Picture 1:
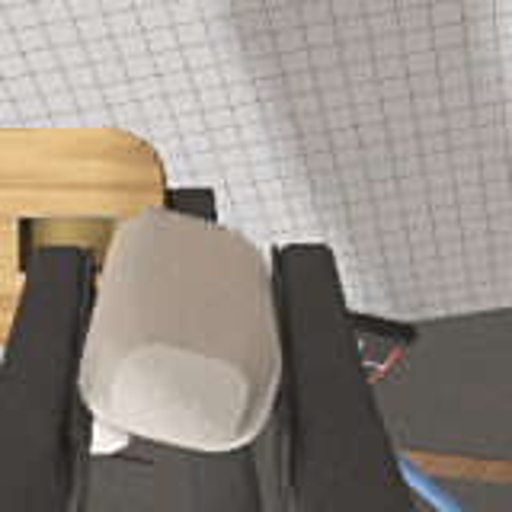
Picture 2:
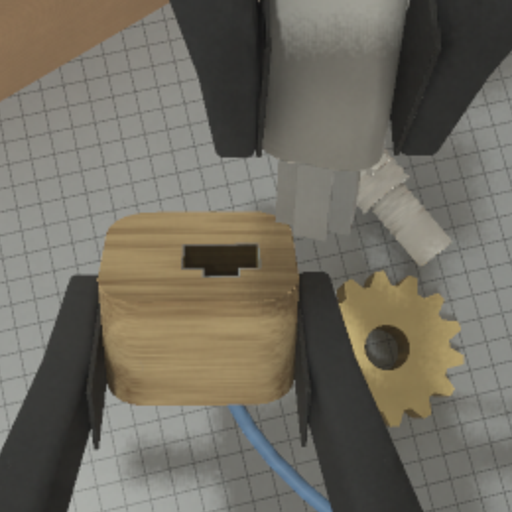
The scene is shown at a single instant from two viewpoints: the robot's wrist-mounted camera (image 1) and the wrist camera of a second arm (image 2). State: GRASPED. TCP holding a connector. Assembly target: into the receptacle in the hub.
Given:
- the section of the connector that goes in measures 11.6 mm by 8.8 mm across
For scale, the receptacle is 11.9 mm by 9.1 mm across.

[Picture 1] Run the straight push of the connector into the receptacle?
Not yet. Swing the connector's tail end 13° toward the top of the picture, pivoting on its tip. Twist it 16° counterclockwise, as seen from its tail end. Shift the connector 14.9 mm left and 0.8 mm toward the bottom of the picture. Then slide it straight in.
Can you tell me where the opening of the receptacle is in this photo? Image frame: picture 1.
[66, 245]
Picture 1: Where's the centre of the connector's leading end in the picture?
[186, 242]
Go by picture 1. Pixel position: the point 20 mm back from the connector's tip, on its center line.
[183, 294]
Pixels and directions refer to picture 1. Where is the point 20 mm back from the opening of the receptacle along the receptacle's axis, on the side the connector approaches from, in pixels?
[48, 256]
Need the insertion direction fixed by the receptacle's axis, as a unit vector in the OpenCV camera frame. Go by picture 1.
[-0.02, -0.03, 1.00]
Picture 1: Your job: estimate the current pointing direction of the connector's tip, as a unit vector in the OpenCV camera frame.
[-0.02, -0.26, 0.97]
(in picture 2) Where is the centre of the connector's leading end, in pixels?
[315, 215]
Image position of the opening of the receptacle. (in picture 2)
[220, 256]
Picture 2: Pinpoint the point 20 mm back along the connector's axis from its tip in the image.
[325, 112]
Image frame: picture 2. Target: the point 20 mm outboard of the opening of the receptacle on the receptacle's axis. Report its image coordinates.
[220, 142]
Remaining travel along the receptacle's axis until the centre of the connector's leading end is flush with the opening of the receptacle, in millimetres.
6.9 mm
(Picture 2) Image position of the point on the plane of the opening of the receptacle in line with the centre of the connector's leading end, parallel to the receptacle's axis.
[313, 253]
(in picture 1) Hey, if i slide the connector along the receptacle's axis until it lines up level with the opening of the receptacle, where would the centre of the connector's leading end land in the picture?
[186, 238]
